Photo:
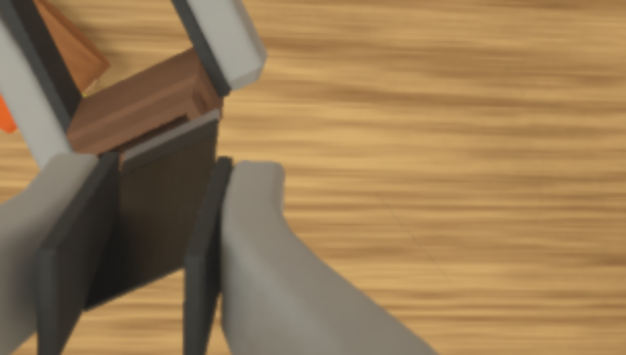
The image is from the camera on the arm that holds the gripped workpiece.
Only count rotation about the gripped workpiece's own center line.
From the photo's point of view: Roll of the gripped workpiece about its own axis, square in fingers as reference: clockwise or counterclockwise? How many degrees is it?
27° counterclockwise
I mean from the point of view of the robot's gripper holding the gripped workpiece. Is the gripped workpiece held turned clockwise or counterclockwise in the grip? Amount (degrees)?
27° counterclockwise
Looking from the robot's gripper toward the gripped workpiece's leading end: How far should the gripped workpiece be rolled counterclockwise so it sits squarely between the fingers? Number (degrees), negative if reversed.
-27
